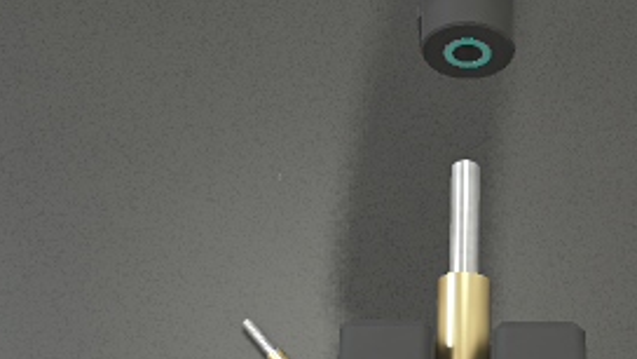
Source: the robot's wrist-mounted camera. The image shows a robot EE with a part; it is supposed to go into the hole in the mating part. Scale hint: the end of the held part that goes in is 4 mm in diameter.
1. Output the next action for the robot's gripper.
It's lined up and straight, so push it straight in.
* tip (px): (465, 164)
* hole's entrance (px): (467, 53)
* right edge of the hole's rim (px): (482, 53)
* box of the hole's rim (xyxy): [452, 44, 482, 62]
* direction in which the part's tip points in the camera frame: [0.00, -0.87, 0.49]
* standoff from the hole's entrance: 19.6 mm
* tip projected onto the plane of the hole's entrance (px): (467, 53)
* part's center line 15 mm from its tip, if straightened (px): (464, 261)
